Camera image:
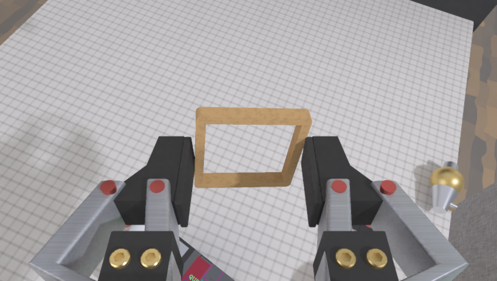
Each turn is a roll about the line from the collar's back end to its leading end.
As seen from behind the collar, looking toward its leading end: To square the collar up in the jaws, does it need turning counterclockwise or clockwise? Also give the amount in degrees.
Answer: counterclockwise, 7 degrees
